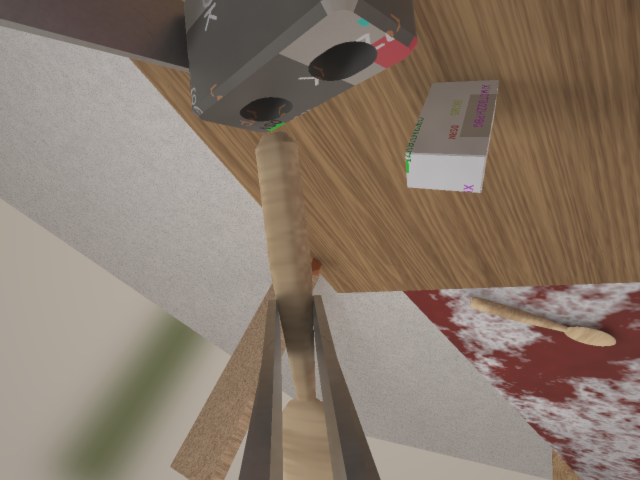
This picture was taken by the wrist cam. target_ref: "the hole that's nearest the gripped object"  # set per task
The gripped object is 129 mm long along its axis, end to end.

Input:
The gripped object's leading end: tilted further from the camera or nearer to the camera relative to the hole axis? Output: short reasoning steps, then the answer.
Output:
If it were straight, the gripped object would be seen about 70° from end-on
It's seen about 74° from end-on
Its tail end leans 74 - 70 = 4° further from the camera, so its leading end points nearer to the camera
Answer: nearer
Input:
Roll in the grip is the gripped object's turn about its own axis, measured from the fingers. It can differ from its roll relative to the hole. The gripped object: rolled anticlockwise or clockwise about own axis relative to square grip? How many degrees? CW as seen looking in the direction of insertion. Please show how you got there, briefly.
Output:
Across its leading end, its midline runs from [263, 138] to [286, 132]
Square in the fingers, that would run from [261, 136] to [287, 134]
So it's rolled about 29° anticlockwise
Answer: anticlockwise, 29°
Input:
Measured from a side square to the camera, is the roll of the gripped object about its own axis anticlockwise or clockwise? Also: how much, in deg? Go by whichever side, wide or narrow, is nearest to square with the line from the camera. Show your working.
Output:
Across its leading end, its midline runs from [263, 138] to [286, 132]
Square to the camera, that would run from [261, 136] to [287, 134]
So it's rolled about 29° anticlockwise
Answer: anticlockwise, 29°
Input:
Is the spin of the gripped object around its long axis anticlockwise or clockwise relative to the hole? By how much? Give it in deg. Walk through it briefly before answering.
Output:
Across its leading end, its midline runs from [263, 138] to [286, 132]
Matched to the hole, that would run from [267, 139] to [282, 131]
So it's rolled about 21° clockwise
Answer: clockwise, 21°
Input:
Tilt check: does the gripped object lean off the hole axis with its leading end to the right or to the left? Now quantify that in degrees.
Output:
left, 2°
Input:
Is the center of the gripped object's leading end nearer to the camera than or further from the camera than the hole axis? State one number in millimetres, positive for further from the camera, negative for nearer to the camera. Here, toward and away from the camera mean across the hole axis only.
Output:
5.6
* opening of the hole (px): [266, 110]
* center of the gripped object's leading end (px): [274, 135]
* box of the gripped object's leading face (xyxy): [262, 131, 287, 139]
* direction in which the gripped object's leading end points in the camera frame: [-0.12, -0.99, -0.01]
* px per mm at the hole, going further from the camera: 1.3
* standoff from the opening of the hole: 6.3 mm
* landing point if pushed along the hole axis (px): [273, 116]
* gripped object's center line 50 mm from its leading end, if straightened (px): [288, 286]
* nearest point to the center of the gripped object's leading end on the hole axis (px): [268, 129]
